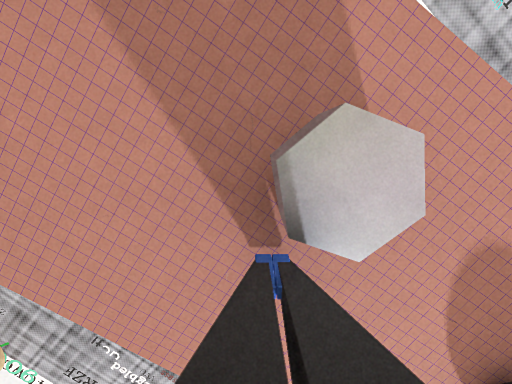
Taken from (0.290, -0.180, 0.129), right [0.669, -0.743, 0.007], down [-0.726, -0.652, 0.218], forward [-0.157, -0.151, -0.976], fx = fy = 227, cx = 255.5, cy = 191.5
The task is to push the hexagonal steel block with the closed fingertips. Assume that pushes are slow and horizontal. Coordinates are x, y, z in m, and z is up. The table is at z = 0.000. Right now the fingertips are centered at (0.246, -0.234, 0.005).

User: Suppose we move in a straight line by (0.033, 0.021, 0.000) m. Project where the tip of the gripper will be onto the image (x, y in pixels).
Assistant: (284, 196)

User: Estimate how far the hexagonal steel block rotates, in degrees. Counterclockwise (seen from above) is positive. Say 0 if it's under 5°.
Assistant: -10
